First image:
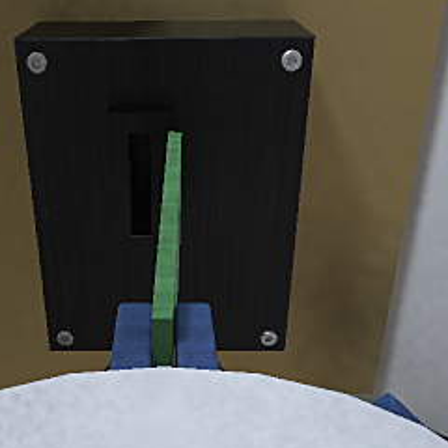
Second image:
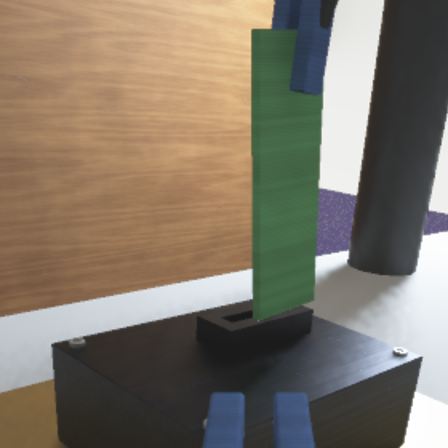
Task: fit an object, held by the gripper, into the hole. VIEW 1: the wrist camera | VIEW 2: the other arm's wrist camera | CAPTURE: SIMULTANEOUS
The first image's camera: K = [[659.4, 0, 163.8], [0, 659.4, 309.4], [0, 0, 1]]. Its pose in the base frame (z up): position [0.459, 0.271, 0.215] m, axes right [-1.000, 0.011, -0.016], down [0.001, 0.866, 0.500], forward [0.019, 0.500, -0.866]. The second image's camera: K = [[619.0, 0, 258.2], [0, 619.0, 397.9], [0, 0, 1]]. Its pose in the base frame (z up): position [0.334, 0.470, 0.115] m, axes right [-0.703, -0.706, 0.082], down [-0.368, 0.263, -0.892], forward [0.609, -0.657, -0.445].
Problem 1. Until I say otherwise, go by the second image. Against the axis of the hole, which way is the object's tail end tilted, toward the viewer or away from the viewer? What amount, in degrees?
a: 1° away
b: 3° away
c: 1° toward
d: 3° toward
d

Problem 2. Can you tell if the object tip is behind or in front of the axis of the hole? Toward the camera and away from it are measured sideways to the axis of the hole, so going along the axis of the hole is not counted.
In front

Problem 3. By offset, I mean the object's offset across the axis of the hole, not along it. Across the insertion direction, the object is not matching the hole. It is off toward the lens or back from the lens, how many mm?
Toward the lens, 3.9 mm.

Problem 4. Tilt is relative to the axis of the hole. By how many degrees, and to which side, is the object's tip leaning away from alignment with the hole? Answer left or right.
5 degrees, right

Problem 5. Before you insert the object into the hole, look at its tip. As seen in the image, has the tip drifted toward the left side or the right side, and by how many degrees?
The right side, 5 degrees

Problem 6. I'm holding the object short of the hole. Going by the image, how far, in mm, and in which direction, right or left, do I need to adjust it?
8.6 mm, left

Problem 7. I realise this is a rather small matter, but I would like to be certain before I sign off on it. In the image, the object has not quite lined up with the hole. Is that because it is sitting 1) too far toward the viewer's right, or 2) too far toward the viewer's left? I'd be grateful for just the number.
1

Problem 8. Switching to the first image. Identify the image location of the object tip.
(174, 179)

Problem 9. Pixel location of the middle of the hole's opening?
(140, 186)

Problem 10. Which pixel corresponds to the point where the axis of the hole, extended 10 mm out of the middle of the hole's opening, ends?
(138, 200)

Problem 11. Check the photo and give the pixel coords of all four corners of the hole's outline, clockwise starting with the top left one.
(128, 134), (149, 134), (151, 235), (132, 235)

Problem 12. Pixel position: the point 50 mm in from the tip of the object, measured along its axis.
(168, 288)

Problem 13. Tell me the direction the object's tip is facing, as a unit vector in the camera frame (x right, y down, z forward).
[0.04, -0.58, 0.82]

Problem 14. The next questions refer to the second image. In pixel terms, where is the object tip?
(284, 309)

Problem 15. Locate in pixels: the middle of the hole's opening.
(257, 312)

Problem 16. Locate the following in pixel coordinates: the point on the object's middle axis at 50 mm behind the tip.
(287, 141)

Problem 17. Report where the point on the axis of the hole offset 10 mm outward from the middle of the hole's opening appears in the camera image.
(260, 282)

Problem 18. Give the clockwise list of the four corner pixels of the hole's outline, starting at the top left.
(220, 317), (280, 303), (291, 307), (232, 322)

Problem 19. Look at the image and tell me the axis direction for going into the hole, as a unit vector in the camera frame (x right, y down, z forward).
[-0.08, 0.89, 0.44]

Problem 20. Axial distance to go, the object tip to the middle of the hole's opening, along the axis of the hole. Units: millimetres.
3.2 mm

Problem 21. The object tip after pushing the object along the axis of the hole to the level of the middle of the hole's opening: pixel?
(283, 318)

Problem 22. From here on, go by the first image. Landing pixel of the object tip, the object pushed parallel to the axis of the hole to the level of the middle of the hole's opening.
(174, 175)
